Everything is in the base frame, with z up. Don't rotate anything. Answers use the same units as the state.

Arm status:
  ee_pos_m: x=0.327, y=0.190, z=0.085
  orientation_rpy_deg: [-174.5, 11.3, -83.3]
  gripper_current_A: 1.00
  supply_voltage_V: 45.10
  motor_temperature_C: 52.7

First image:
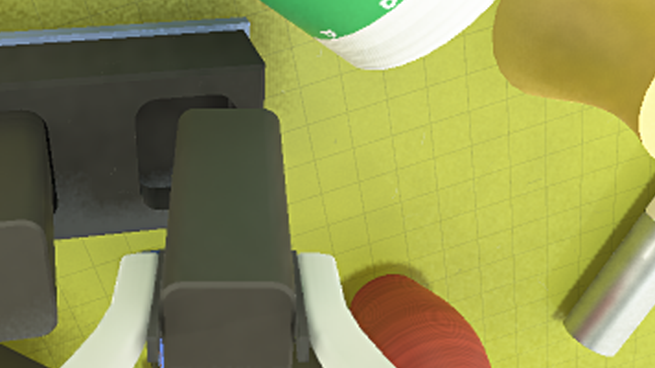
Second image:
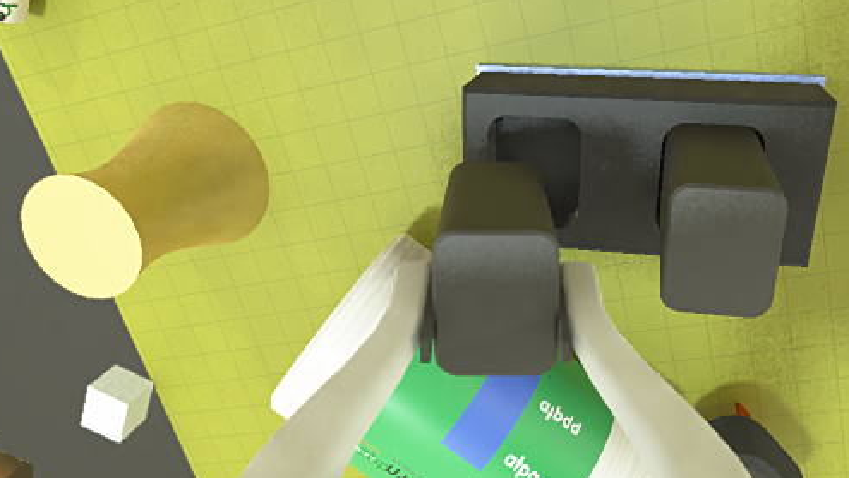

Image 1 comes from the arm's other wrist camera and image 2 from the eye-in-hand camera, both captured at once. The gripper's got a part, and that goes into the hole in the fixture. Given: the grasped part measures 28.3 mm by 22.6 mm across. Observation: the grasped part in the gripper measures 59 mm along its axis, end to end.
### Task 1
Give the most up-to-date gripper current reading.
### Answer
1.00 A
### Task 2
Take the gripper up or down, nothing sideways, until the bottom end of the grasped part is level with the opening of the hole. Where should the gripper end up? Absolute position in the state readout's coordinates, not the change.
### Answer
x=0.327, y=0.190, z=0.067
